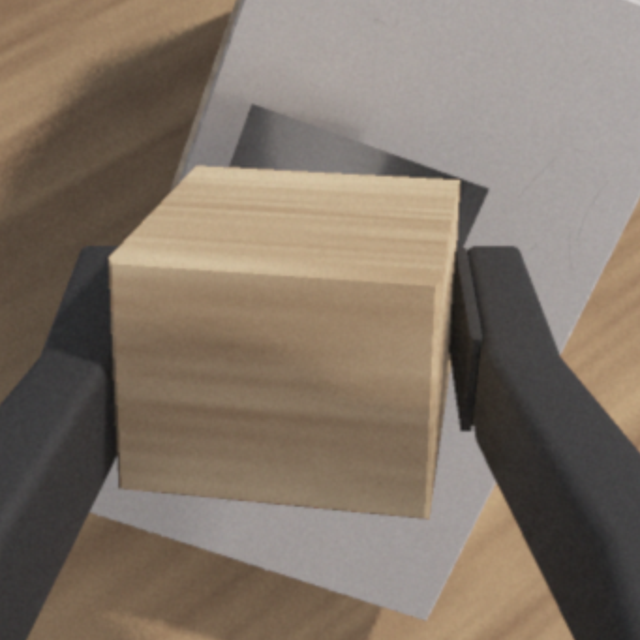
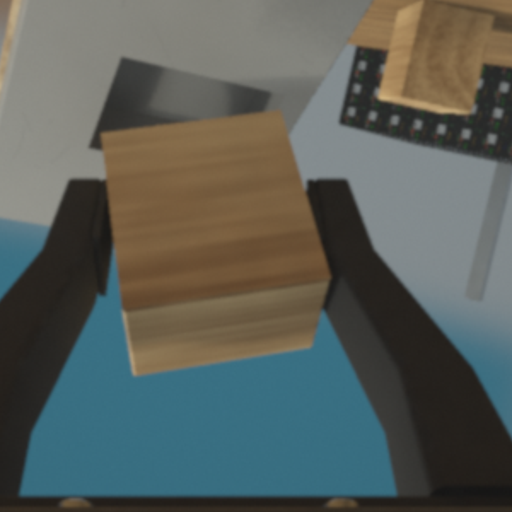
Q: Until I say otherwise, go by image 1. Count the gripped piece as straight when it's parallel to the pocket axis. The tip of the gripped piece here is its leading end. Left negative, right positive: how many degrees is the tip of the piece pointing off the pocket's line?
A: 7.5°

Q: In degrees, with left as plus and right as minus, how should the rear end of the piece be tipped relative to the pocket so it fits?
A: -7.5°

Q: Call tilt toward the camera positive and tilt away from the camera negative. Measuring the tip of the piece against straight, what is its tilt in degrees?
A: -4.0°

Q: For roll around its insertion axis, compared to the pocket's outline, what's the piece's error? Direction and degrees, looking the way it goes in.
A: Counterclockwise 19.8°

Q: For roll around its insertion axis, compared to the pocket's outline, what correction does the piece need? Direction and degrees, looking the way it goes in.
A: Clockwise 19.8°

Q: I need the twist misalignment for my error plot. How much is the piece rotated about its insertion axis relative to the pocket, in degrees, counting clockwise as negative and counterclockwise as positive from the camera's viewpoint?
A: 19.8°

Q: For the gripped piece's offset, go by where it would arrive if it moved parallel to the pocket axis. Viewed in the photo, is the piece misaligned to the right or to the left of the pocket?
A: Left

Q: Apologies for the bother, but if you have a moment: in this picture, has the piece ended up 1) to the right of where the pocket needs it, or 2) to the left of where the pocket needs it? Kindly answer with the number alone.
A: 2

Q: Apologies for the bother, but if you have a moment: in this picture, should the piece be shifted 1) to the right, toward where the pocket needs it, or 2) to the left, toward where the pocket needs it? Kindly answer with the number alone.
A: 1
